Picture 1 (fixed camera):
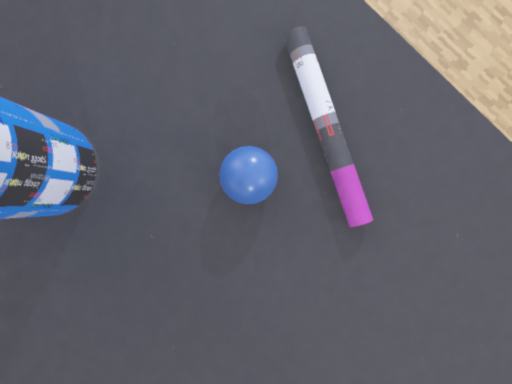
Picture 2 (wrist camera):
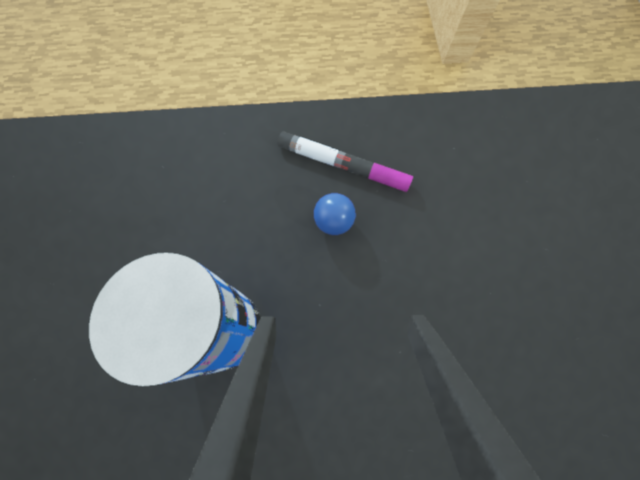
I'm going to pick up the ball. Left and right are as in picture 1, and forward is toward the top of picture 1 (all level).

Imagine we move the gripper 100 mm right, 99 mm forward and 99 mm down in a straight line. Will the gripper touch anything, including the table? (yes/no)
no
